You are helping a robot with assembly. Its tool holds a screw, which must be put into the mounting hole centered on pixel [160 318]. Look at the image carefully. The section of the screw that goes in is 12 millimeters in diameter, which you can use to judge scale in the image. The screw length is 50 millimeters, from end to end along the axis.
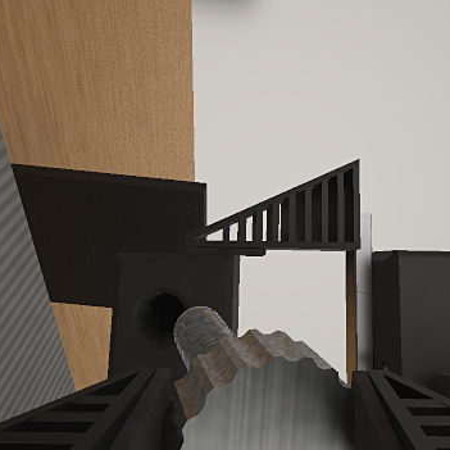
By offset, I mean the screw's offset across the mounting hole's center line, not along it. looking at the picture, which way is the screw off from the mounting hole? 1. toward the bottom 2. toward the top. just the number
1
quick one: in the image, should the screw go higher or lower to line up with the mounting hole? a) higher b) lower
a
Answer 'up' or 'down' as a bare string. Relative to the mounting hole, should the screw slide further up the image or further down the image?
up
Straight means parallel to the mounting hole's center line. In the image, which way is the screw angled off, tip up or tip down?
Tip up
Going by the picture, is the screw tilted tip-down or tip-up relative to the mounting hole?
tip-up
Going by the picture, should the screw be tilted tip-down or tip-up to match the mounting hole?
tip-down
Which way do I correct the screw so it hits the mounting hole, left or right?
left
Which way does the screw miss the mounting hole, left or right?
right
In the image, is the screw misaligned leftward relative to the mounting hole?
No
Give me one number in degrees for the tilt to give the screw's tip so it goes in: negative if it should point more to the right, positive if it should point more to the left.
-21°
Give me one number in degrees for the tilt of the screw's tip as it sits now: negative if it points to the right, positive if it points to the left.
+21°
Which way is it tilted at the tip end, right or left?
left
